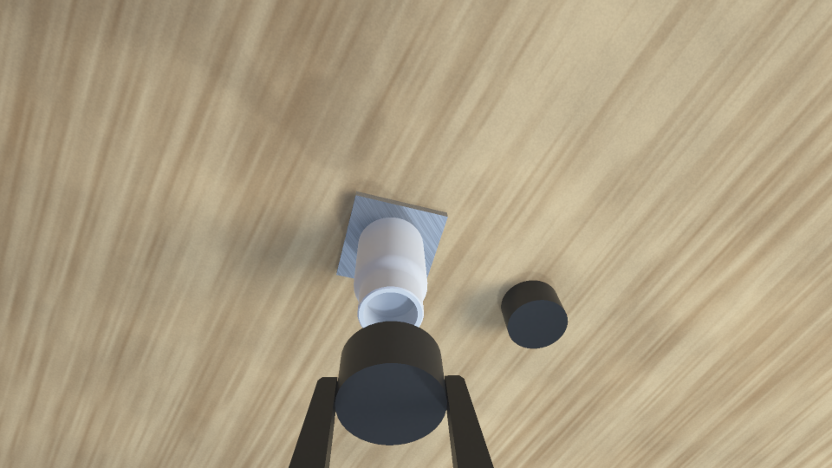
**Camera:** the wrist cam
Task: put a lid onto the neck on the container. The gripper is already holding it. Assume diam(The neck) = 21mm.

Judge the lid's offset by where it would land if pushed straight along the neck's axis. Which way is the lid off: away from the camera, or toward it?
toward
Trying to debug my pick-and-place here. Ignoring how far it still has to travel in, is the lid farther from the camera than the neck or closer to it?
Closer
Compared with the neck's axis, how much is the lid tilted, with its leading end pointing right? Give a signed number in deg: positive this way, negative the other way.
0
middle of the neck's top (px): (390, 314)
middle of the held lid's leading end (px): (391, 360)
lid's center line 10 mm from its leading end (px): (391, 390)
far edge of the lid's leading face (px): (391, 398)
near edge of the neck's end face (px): (390, 288)
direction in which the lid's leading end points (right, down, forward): [-0.04, -0.47, 0.88]
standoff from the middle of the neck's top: 37.0 mm
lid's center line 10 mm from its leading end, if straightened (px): (391, 390)
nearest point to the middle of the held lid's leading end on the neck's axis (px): (390, 401)
